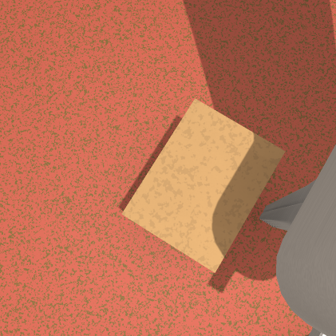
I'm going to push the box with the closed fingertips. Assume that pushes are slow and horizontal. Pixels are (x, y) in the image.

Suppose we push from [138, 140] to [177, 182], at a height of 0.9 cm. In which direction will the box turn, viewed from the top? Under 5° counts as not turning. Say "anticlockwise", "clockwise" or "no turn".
no turn
